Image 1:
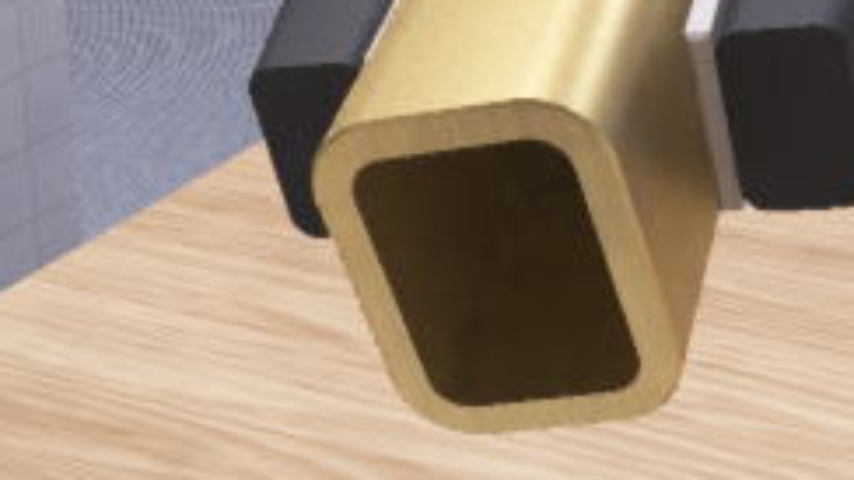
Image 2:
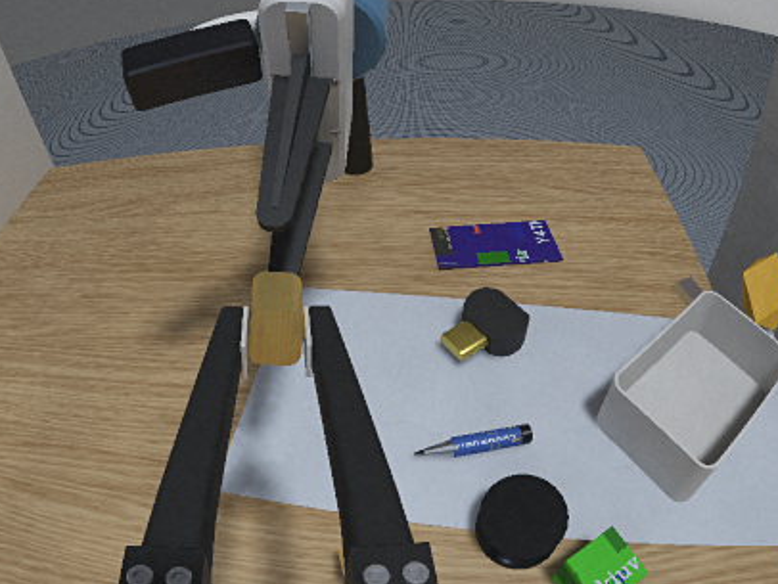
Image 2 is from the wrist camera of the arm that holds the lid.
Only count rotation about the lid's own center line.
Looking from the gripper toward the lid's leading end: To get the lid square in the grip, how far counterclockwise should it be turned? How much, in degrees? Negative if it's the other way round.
5
